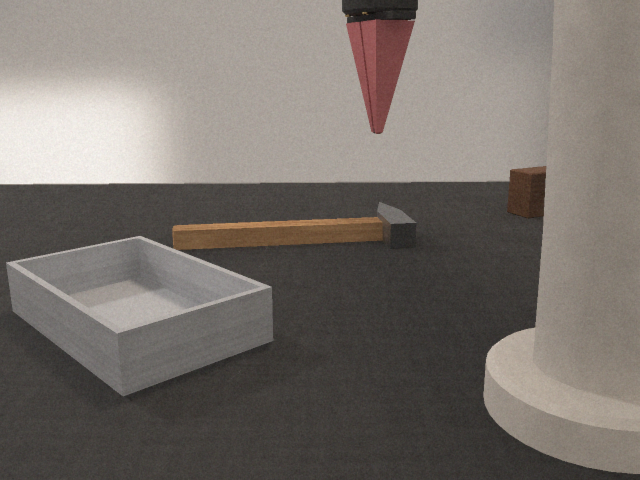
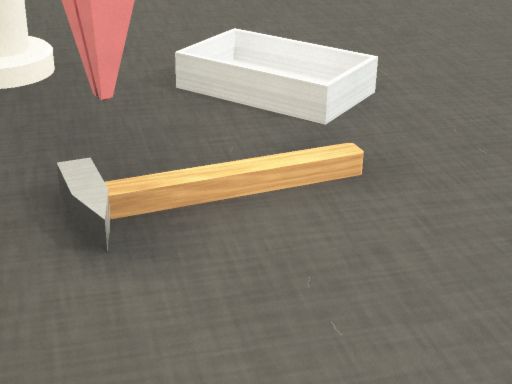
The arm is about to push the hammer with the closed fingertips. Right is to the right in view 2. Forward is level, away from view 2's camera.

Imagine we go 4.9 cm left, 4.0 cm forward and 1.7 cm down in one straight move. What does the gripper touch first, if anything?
Nothing
